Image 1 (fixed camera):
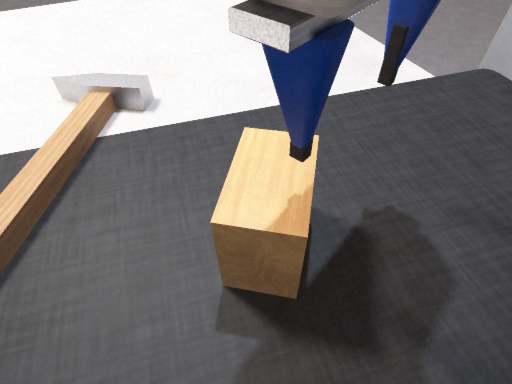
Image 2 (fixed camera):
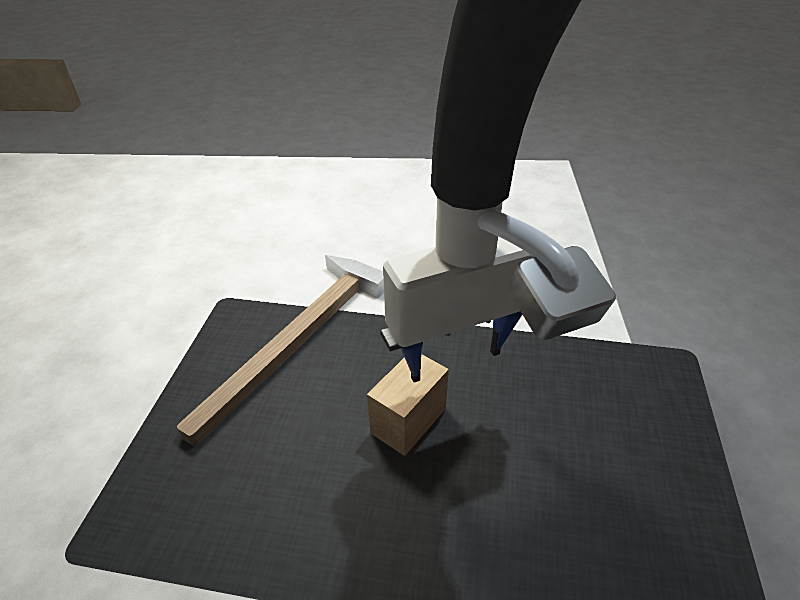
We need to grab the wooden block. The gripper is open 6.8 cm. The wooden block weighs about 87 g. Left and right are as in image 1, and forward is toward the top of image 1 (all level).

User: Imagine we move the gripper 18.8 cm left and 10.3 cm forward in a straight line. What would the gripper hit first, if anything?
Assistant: Nothing
